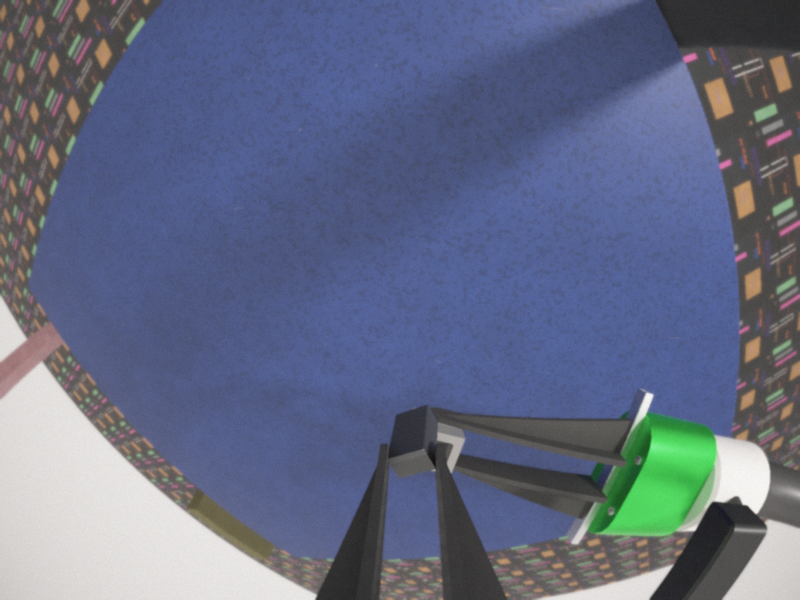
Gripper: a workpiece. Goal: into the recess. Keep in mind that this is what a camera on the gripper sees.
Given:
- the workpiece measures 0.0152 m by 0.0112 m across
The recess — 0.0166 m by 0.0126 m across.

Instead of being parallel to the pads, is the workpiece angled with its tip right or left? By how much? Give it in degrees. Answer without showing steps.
Right, 5°
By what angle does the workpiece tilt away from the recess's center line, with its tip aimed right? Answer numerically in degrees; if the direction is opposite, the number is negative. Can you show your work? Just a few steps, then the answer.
Tip at [417, 419]
20 mm back along its center line: [413, 450]
If it were straight, that would be at [417, 439]
The difference has a component of 6.0 px left
At about 2.64 px/mm, that's 6.0 / 2.64 = 2.3 mm
Its tail end leans asin(2.3 / 20) = 7° that way, so its tip points right
=> 7
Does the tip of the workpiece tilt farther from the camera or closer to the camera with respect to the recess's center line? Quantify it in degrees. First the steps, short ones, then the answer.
Tip at [417, 419]
20 mm back along its center line: [413, 450]
If it were straight, that would be at [417, 439]
The difference has a component of 10.7 px farther from the camera
At about 2.28 px/mm, that's 10.7 / 2.28 = 4.7 mm
Its tail end leans asin(4.7 / 20) = 14° that way, so its tip points closer to the camera
=> Closer, 14°
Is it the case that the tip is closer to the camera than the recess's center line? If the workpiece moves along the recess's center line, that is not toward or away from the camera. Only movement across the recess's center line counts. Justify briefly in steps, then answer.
Tip at [417, 419], recess at [433, 451]
Gap along the axis ≈ 7.7 mm
Pushed straight in, it lands at [416, 412]
Its miss has a component of 40.7 px closer to the camera
Scale that way ≈ 1.93 px/mm
Offset = 40.7 / 1.93 = 21.1 mm
=> Yes
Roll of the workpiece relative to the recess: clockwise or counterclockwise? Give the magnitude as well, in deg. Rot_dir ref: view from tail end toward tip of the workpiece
Counterclockwise, 41°
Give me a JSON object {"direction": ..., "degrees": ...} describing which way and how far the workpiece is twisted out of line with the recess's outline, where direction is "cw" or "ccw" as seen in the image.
{"direction": "ccw", "degrees": 41}
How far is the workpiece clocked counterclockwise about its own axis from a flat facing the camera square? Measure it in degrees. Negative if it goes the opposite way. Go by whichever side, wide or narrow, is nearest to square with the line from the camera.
30
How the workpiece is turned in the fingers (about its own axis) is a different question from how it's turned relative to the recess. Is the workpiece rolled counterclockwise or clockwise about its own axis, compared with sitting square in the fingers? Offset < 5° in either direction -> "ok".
Counterclockwise
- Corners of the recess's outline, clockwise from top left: [420, 436], [454, 444], [445, 466], [412, 458]
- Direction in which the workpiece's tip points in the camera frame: [0.12, -0.32, 0.94]
